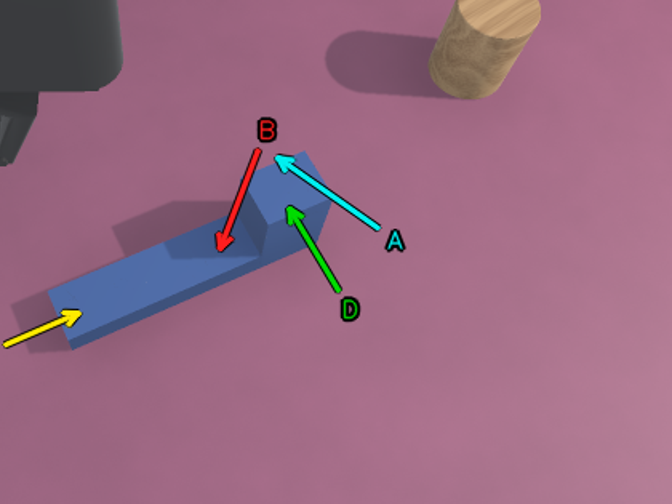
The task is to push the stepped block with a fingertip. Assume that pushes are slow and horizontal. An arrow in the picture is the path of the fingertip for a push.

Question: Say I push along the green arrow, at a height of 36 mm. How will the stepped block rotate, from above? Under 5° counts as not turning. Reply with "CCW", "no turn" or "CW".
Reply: CCW
